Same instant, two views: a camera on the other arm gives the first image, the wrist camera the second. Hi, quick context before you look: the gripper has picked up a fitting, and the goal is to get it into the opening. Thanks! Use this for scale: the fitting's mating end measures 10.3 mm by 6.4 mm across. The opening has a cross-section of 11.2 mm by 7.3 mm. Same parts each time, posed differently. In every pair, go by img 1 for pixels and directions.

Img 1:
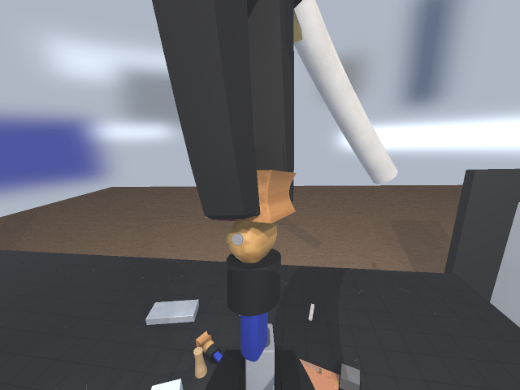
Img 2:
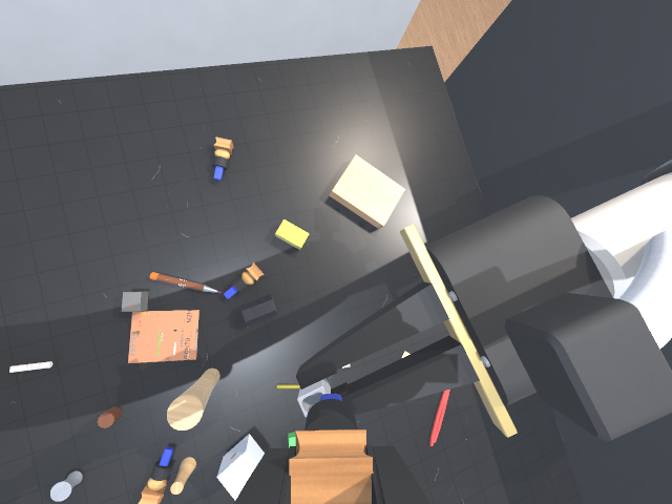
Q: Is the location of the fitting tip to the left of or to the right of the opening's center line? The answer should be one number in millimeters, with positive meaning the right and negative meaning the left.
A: -1.8
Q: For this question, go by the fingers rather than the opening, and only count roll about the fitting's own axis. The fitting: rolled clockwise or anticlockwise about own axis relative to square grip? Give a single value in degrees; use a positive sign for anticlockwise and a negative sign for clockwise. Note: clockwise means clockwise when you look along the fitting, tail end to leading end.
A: 0.0
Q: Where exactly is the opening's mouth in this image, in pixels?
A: (259, 335)
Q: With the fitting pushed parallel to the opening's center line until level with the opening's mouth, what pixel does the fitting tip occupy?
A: (254, 354)
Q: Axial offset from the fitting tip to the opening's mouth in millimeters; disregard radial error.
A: 1.2 mm

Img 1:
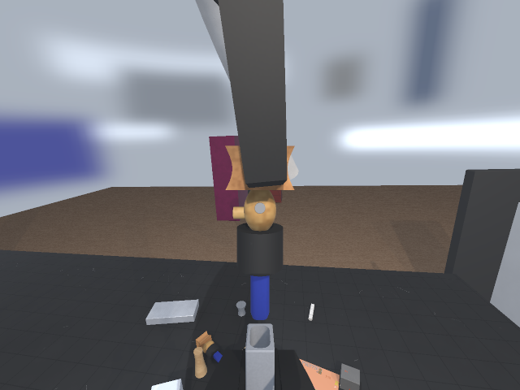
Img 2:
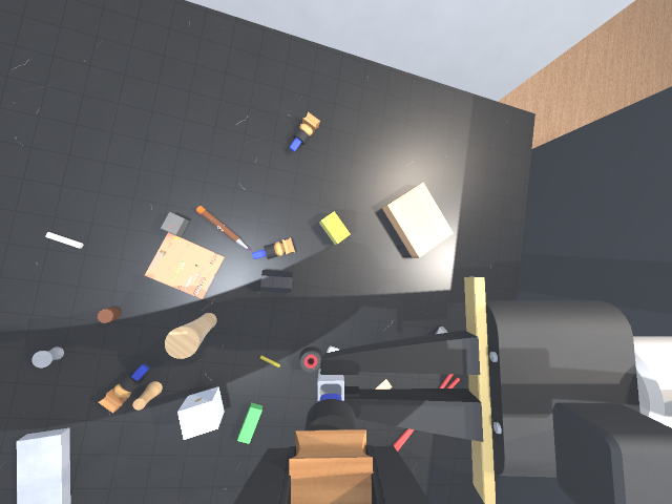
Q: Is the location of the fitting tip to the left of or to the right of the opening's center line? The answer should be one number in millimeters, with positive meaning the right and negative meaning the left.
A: 0.0
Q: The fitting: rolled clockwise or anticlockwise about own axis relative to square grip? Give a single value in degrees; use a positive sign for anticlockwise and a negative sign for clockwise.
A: 0.0
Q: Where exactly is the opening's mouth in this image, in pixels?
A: (259, 335)
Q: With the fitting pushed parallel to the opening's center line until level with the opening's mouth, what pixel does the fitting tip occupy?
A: (259, 335)
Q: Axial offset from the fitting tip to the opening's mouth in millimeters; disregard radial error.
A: 8.8 mm

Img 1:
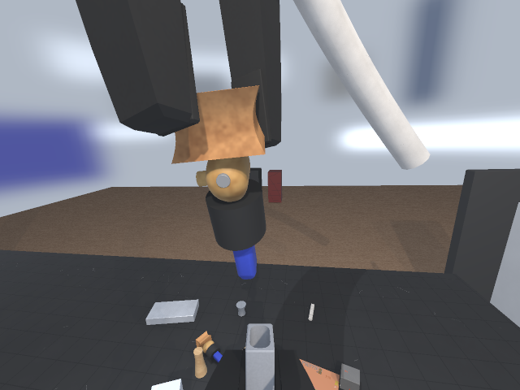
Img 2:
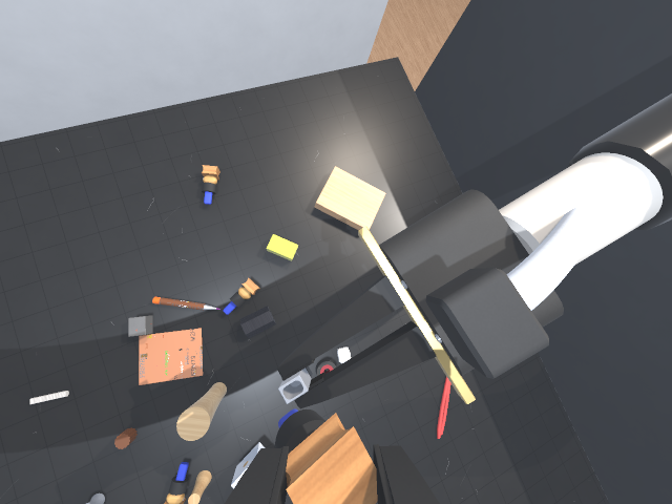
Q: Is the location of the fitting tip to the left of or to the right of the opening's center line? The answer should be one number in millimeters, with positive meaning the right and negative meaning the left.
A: -4.2
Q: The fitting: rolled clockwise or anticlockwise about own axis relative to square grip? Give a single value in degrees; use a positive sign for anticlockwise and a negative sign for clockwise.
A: 30.5
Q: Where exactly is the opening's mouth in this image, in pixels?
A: (259, 335)
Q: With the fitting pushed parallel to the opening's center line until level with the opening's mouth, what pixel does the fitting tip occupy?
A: (248, 335)
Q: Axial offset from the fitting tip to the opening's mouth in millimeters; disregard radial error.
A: 24.6 mm
